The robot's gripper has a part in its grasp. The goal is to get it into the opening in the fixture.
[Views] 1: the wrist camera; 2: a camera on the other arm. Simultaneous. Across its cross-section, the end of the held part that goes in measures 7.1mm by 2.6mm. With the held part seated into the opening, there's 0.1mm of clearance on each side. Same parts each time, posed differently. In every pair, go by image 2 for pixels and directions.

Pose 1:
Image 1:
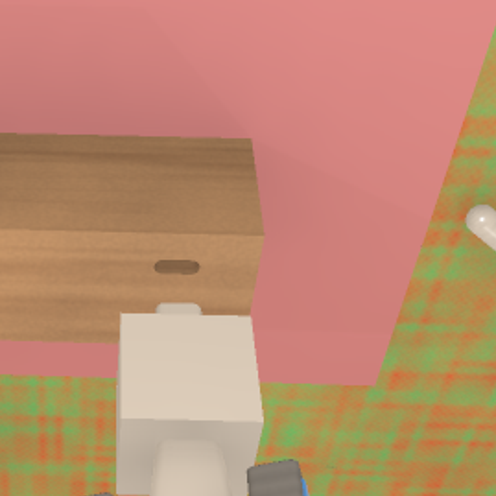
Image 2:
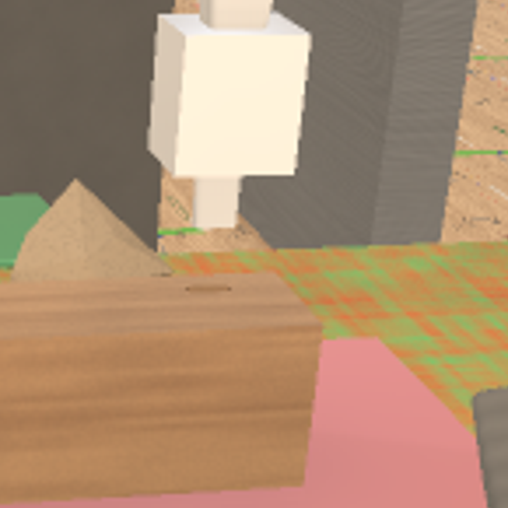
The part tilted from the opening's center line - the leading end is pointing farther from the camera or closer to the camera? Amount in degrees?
0 degrees
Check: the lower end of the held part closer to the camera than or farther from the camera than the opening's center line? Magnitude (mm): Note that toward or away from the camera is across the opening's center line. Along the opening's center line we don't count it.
0.0 mm
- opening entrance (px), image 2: (208, 288)
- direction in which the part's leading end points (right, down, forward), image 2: [-0.02, 0.89, 0.46]

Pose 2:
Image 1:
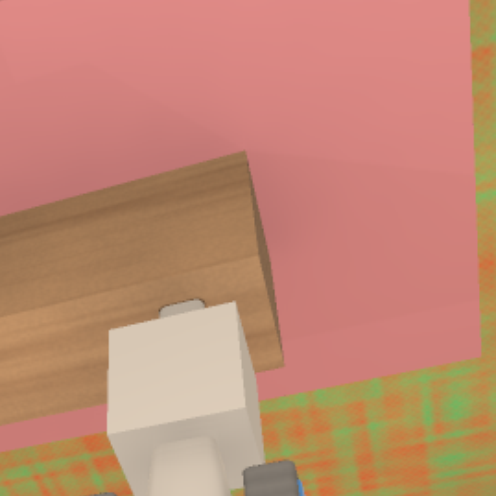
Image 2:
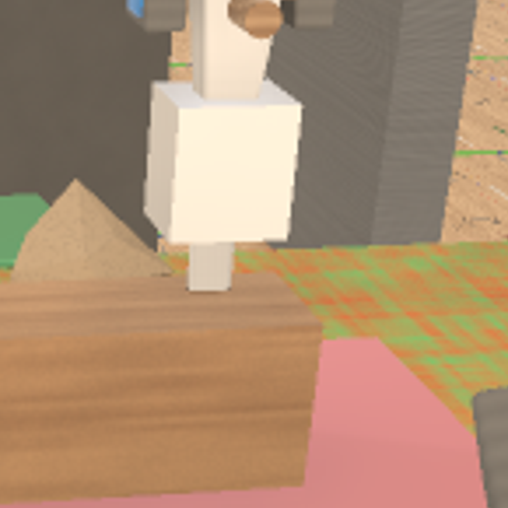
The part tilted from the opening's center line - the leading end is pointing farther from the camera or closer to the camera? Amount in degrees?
0 degrees
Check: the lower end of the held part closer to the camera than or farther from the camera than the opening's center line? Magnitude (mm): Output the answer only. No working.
0.0 mm
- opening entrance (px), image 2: (208, 288)
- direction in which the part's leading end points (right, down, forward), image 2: [-0.01, 0.89, 0.46]
